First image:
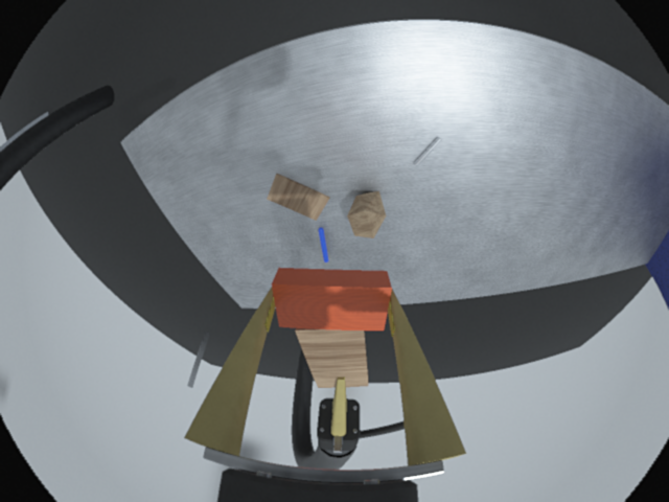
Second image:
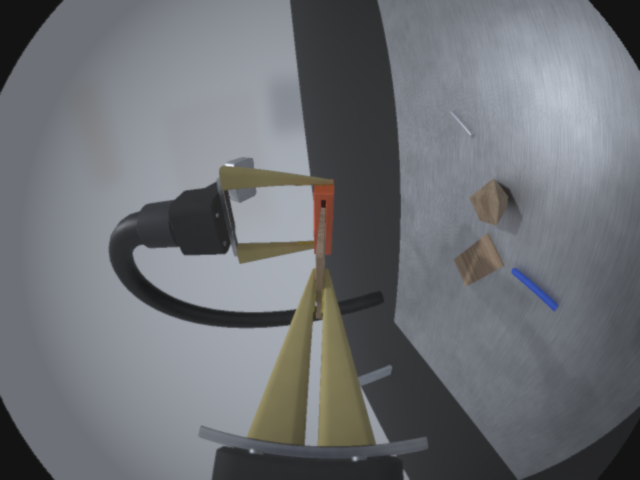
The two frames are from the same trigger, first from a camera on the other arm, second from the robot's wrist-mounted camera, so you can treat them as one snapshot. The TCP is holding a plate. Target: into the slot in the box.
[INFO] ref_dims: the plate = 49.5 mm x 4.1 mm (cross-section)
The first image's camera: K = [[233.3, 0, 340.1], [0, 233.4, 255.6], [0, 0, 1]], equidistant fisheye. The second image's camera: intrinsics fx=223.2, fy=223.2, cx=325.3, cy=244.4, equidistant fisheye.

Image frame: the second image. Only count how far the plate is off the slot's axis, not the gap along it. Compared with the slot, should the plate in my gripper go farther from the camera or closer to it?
It should go closer to the camera.

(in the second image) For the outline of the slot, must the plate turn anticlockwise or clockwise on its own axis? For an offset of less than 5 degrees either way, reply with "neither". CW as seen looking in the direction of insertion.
neither

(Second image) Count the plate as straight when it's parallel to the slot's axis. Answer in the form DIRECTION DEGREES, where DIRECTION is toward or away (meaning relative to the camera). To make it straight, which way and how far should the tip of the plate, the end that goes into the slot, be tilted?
toward 8

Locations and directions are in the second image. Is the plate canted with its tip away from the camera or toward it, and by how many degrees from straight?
Tip away from the camera, 8°

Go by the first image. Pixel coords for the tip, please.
(328, 327)

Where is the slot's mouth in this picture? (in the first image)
(336, 321)

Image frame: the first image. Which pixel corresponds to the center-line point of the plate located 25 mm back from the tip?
(333, 348)

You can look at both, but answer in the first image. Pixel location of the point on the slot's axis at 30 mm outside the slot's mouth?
(336, 348)

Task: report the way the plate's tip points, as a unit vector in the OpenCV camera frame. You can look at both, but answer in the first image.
[-0.12, -0.87, -0.48]

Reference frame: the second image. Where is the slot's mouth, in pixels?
(323, 223)

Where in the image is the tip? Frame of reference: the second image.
(323, 232)

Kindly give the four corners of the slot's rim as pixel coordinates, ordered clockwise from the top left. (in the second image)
(320, 200), (326, 200), (325, 245), (320, 244)

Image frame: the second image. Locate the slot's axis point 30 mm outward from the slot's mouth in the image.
(322, 242)

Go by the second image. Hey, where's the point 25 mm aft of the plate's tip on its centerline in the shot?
(322, 244)

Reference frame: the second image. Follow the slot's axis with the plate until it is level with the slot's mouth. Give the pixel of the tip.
(323, 228)

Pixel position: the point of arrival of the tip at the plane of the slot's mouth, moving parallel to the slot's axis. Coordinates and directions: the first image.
(328, 320)

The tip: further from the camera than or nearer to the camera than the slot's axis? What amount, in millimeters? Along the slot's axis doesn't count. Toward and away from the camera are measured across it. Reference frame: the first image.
0.5 mm further

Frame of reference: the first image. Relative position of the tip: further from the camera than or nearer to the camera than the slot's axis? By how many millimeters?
0.5 mm further
